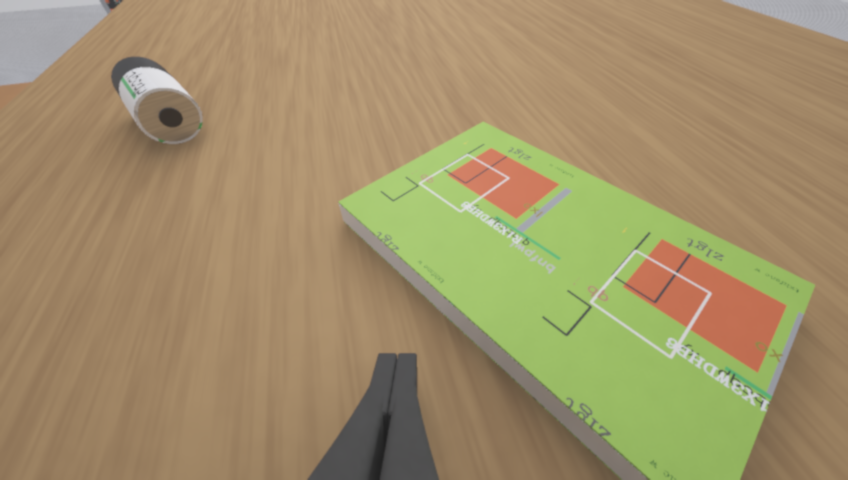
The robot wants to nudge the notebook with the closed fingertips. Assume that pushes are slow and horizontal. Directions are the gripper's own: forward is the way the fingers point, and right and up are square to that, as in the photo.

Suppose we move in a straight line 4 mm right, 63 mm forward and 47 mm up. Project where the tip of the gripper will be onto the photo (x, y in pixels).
(416, 206)

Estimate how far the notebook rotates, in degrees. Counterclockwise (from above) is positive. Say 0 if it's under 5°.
-21
